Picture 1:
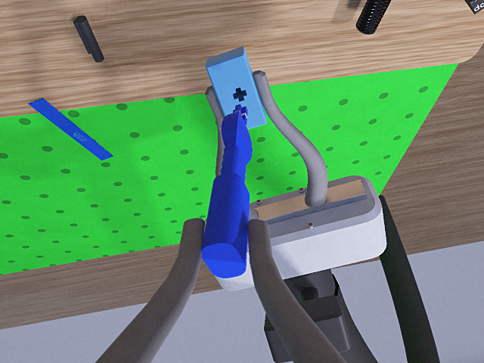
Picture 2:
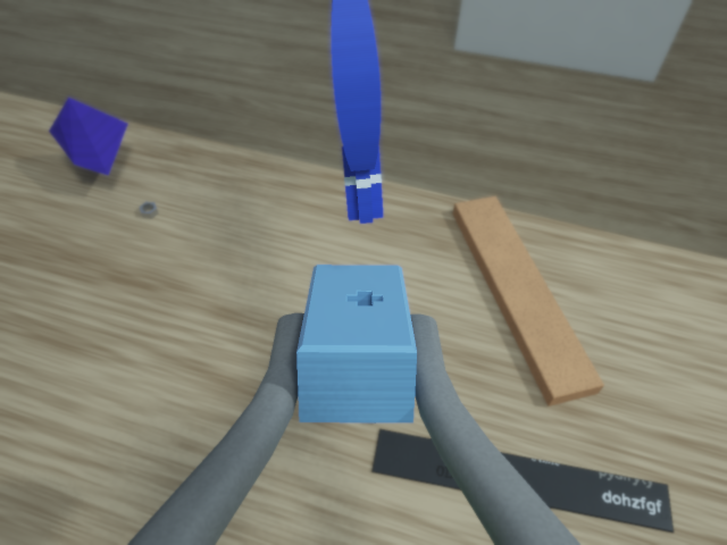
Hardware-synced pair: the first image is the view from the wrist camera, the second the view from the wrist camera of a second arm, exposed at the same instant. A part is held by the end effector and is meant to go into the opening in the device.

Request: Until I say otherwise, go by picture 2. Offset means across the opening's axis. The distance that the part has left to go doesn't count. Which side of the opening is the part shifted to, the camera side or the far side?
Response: The camera side, 1.7 mm.

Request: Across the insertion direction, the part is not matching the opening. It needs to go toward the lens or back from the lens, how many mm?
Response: Back from the lens, 1.7 mm.

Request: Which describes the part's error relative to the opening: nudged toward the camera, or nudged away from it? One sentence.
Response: It's nudged toward the camera.

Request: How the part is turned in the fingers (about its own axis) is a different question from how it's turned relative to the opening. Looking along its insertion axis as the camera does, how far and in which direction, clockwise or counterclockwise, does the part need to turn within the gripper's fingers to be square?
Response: It needs to turn 24° clockwise in the fingers.

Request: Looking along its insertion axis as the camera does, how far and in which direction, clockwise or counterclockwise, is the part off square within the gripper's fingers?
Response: It's 24° counterclockwise off square in the fingers.

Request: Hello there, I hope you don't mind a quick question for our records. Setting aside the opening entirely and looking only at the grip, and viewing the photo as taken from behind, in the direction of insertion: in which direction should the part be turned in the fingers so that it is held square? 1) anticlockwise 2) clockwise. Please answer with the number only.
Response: 2

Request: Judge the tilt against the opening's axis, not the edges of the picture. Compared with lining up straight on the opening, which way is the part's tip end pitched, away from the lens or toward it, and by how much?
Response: Away from the lens, 5°

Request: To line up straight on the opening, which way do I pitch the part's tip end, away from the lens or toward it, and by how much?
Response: Toward the lens, 5°

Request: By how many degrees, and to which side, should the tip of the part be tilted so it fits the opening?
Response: 5° to the left
